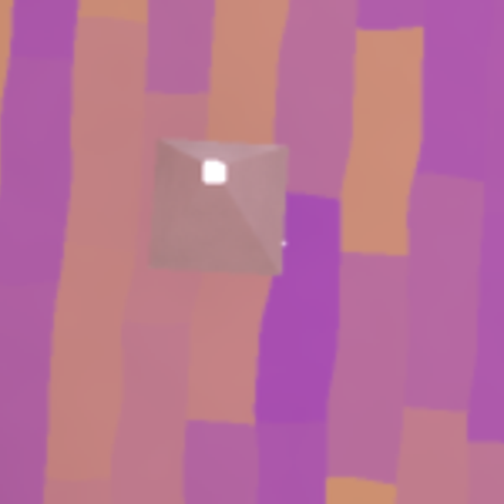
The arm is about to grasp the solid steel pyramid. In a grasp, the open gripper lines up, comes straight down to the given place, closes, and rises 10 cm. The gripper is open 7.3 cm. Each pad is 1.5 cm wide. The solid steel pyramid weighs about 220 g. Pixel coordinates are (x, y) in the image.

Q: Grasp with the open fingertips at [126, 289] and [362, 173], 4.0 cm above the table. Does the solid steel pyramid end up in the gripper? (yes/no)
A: no
